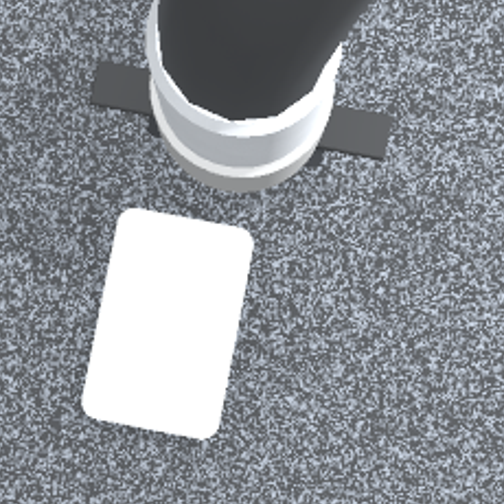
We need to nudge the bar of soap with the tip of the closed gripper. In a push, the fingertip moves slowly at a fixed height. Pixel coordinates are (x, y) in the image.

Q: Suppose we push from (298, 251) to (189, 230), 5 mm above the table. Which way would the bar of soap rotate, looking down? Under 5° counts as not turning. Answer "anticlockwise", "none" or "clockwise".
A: anticlockwise
